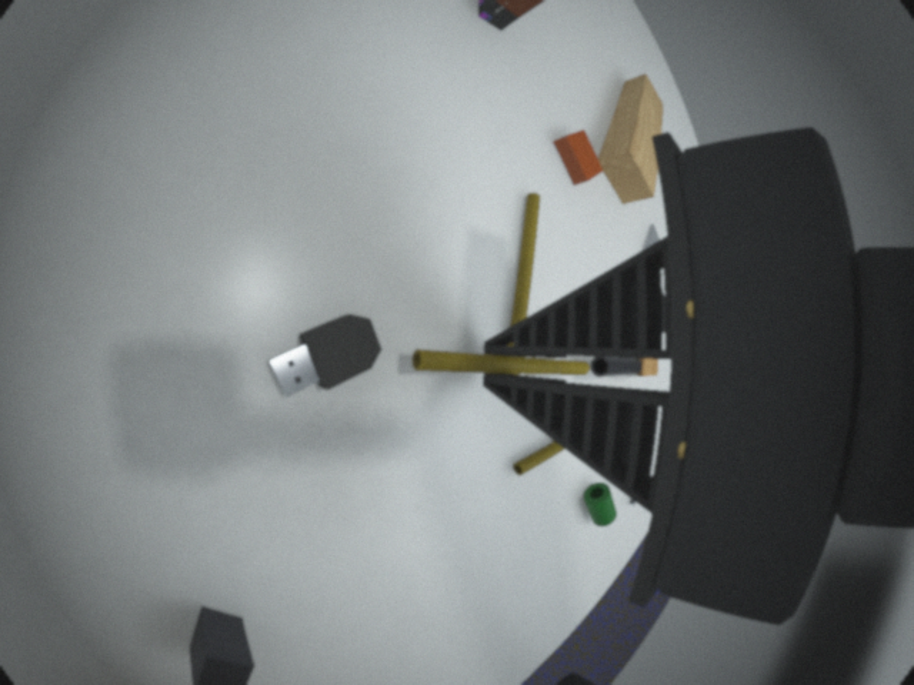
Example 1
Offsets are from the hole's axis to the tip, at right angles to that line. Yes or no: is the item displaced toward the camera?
No
